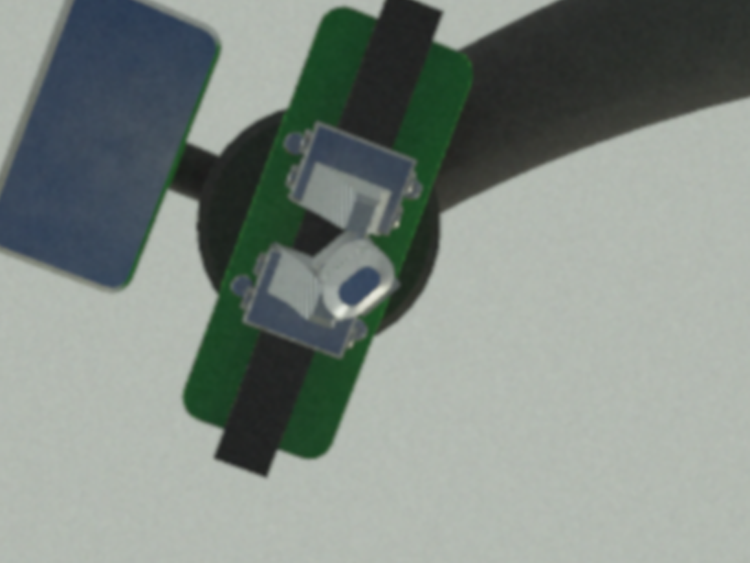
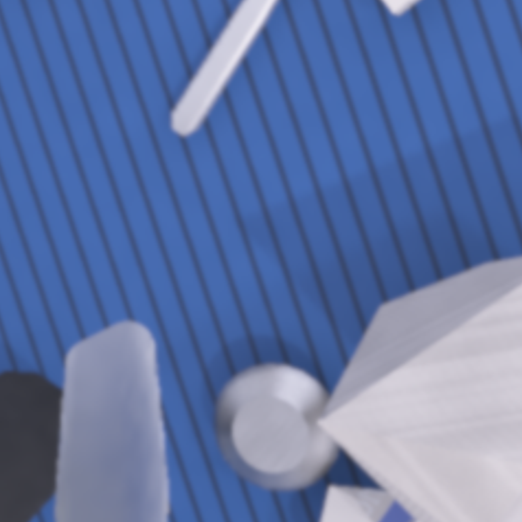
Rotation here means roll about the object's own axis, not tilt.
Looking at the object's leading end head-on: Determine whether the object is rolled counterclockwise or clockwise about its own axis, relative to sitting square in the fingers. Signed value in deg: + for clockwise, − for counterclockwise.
29
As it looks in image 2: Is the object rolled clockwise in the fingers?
No
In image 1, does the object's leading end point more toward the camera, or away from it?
Toward
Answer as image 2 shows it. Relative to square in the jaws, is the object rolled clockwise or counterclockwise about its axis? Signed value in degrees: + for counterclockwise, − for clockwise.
29
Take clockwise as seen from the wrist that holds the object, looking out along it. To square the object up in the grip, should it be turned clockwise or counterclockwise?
Clockwise
